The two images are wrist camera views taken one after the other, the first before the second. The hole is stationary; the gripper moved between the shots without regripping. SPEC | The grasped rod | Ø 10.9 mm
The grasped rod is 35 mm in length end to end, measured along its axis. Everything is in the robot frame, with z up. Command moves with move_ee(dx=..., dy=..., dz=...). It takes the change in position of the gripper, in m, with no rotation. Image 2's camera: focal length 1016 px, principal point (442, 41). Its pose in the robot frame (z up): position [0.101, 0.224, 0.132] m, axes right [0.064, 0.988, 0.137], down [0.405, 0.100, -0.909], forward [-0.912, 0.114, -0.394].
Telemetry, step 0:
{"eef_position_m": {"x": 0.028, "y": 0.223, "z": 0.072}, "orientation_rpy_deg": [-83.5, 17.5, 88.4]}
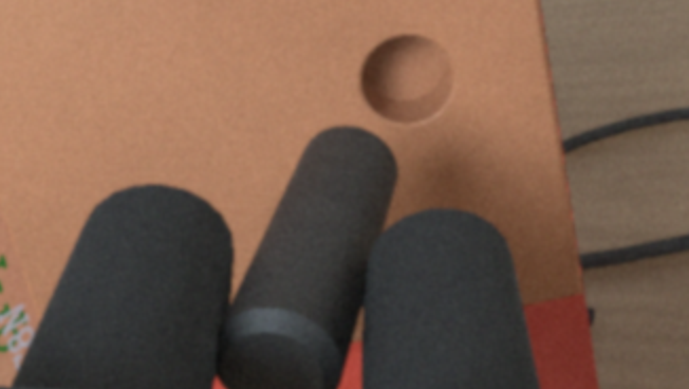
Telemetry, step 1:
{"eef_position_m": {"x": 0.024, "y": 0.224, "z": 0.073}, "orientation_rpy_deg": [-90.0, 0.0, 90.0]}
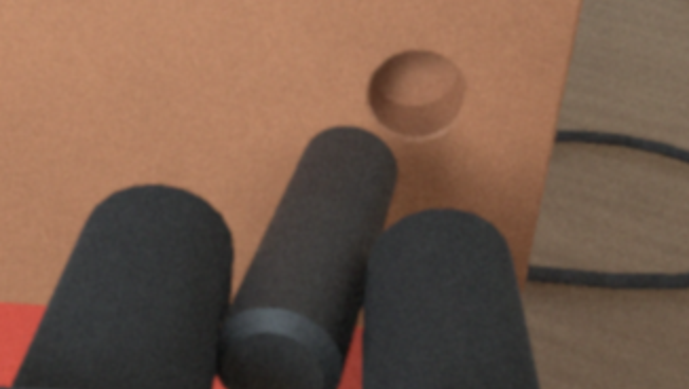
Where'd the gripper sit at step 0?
{"x": 0.028, "y": 0.223, "z": 0.072}
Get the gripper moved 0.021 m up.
move_ee(dx=0.000, dy=0.000, dz=0.021)
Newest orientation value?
[-90.0, 0.0, 90.0]
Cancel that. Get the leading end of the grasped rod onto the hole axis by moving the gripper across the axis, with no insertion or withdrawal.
move_ee(dx=0.000, dy=0.008, dz=0.000)
